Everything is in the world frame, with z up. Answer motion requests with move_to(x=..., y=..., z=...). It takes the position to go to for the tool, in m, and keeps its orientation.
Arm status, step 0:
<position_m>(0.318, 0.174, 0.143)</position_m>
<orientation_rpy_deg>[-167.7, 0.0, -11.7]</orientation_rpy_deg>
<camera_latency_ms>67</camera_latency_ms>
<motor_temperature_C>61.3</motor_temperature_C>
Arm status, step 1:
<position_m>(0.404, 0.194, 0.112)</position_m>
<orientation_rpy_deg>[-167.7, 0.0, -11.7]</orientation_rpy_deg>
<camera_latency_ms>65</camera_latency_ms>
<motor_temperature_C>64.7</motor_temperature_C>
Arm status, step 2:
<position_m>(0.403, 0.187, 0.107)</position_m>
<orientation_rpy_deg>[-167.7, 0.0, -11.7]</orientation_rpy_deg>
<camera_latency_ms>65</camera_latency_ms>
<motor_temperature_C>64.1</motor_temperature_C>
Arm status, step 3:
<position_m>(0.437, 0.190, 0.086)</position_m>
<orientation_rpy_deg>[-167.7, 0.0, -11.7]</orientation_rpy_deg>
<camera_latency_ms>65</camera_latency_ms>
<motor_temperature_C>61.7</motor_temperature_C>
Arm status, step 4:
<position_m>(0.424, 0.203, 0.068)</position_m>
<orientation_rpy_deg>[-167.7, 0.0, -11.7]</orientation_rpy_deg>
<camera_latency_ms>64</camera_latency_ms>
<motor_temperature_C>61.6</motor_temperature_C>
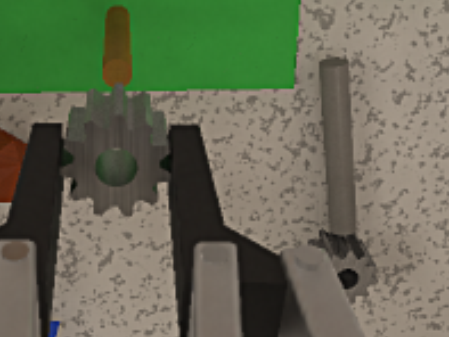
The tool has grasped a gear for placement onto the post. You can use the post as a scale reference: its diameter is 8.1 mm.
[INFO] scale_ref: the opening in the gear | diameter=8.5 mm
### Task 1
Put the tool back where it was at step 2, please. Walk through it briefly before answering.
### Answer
Now at (0.424, 0.203, 0.068)
Move by (-0.021, -0.016, 0.039)
x: 0.424 - 0.021 = 0.403
y: 0.203 - 0.016 = 0.187
z: 0.068 + 0.039 = 0.107
=> move_to(x=0.403, y=0.187, z=0.107)
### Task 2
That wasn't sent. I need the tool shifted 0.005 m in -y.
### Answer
move_to(x=0.424, y=0.198, z=0.068)
